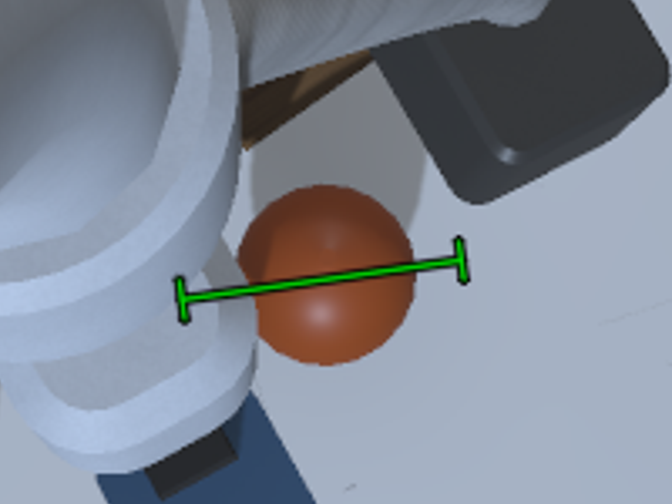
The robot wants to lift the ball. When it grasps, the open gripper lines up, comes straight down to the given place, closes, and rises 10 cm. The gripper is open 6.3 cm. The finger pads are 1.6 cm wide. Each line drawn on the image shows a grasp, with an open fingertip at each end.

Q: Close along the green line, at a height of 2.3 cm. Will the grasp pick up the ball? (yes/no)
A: yes
